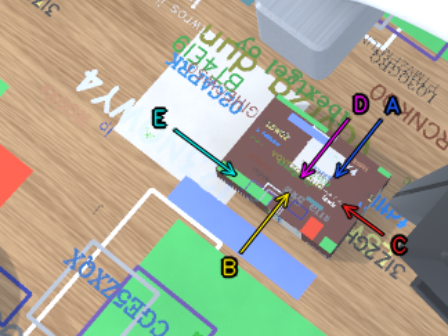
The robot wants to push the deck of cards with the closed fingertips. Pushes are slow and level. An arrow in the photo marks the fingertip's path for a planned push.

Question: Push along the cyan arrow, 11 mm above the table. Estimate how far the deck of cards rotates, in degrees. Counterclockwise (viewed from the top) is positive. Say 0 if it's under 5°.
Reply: 8
